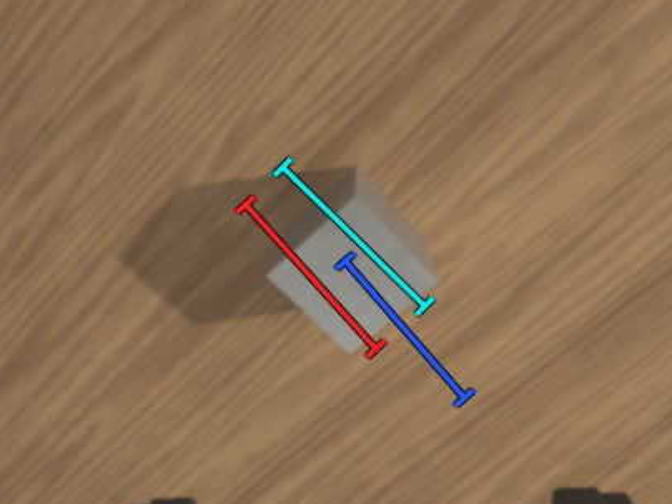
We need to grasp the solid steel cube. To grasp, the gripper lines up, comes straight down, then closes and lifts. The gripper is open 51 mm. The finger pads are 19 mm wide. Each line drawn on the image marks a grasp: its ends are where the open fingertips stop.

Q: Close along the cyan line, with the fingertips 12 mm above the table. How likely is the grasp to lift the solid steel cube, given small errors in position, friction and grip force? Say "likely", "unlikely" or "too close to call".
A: likely
